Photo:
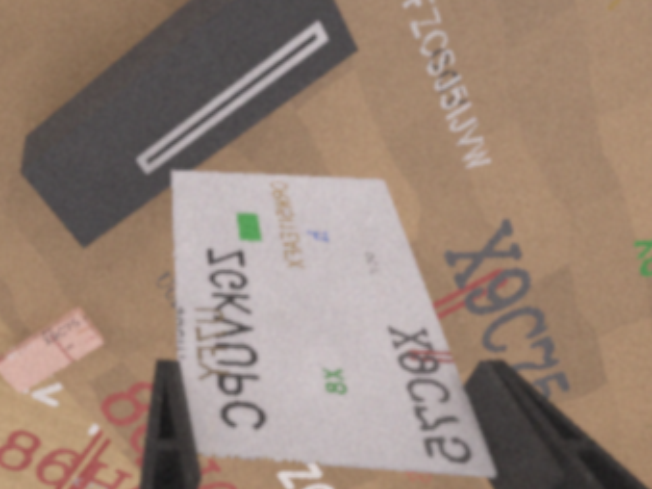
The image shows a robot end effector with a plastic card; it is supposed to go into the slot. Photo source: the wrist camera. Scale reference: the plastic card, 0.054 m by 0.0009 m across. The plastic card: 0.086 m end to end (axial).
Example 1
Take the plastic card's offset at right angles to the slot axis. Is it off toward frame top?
No

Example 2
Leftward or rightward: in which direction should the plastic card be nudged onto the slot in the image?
Leftward

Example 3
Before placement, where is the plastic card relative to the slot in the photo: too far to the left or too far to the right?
It's too far to the right.

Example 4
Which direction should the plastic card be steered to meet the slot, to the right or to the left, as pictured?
It should be steered to the left.

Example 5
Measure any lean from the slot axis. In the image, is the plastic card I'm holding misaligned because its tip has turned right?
Yes

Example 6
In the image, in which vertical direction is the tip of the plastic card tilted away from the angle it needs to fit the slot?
Up

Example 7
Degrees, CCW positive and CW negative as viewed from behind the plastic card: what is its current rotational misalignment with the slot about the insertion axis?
-38°

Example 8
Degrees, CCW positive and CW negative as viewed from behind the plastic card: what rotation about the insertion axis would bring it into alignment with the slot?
38°

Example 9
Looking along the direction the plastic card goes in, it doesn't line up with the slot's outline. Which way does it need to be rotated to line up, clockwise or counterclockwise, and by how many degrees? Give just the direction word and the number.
counterclockwise 38
